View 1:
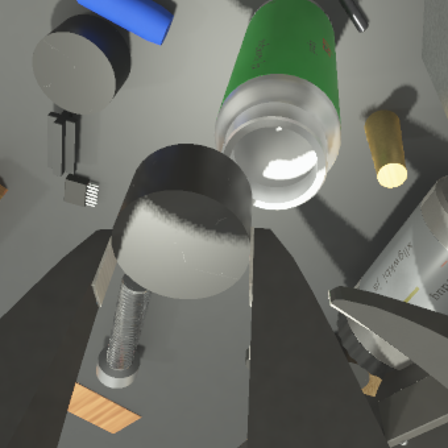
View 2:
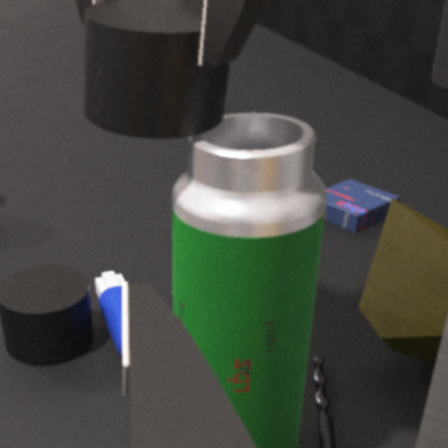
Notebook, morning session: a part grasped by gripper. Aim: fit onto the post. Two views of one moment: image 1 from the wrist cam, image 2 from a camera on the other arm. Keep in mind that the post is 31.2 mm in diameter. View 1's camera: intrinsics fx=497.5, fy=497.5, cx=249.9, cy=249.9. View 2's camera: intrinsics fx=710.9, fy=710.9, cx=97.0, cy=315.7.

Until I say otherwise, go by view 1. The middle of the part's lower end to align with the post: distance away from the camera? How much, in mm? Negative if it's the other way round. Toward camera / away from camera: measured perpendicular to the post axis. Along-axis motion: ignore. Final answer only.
-15.8

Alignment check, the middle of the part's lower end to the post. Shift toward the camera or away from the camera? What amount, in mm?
toward, 15.8 mm

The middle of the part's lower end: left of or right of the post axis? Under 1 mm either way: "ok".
left

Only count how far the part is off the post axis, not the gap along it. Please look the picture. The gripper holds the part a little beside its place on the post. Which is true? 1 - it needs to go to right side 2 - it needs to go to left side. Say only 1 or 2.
1

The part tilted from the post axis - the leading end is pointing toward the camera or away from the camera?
away

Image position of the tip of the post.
[273, 167]

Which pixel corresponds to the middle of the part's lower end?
[191, 198]

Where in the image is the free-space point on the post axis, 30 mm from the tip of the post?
[264, 232]

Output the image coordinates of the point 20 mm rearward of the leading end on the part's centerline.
[183, 238]

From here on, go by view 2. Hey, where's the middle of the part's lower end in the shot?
[153, 113]

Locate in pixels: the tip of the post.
[251, 132]

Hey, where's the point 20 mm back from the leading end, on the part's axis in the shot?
[158, 33]

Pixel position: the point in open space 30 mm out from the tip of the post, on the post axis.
[257, 3]

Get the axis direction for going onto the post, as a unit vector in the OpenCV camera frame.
[0.07, 0.83, 0.55]

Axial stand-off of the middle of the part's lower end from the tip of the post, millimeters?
2.7 mm

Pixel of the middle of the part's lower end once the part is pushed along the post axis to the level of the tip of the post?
[153, 123]

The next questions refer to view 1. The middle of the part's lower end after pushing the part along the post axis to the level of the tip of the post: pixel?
[193, 193]
